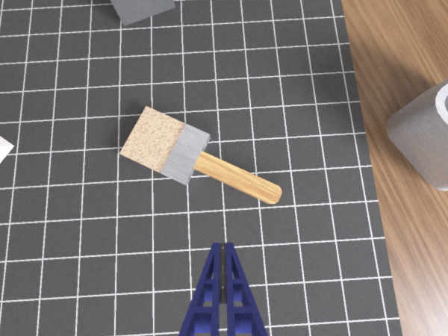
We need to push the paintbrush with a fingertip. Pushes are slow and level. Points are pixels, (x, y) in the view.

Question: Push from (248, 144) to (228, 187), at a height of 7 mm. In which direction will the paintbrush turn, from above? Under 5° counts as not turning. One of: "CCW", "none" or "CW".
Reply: CW
